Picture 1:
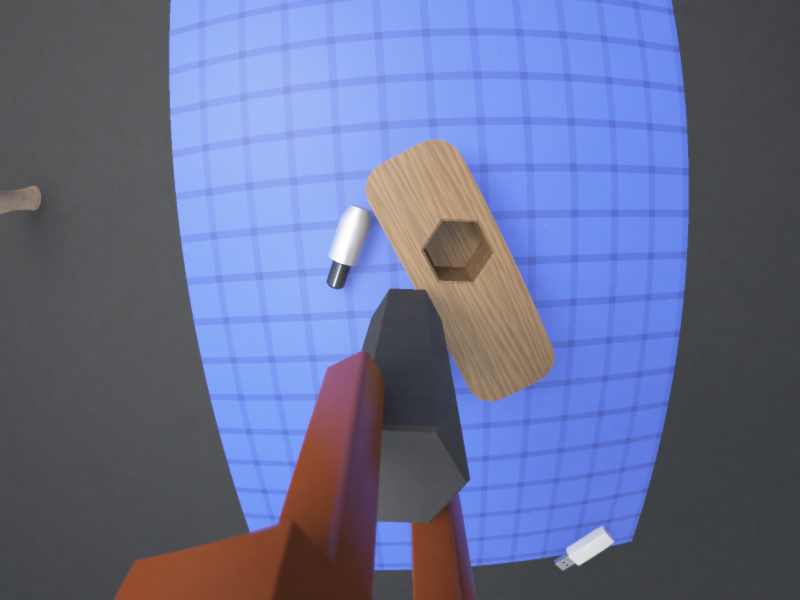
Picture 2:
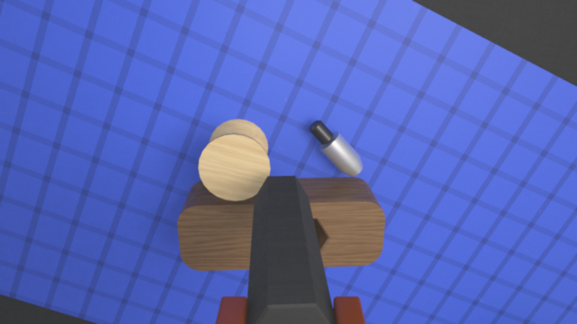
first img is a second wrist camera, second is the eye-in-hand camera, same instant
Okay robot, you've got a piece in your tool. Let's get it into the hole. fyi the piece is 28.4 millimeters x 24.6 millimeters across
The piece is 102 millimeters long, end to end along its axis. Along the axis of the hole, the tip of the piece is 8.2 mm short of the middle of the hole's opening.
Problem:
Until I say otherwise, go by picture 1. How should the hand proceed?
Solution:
Shift the piece 21.2 mm right and 25.8 mm up in the image. Then guide it straight in.
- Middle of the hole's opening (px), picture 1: (458, 252)
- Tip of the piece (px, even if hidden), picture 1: (406, 318)
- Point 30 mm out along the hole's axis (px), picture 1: (467, 265)
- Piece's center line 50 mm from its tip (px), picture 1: (403, 369)
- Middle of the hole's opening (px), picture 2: (303, 239)
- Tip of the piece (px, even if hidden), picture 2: (281, 197)
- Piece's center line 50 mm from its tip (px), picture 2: (285, 247)
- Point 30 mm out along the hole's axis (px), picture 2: (308, 270)
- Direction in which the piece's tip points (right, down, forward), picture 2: [-0.05, -0.33, 0.94]
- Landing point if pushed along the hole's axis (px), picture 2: (280, 190)
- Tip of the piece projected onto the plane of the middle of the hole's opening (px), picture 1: (406, 312)
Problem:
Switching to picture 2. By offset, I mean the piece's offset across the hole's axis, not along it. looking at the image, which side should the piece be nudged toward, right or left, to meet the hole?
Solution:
right
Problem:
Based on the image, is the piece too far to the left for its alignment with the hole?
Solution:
Yes
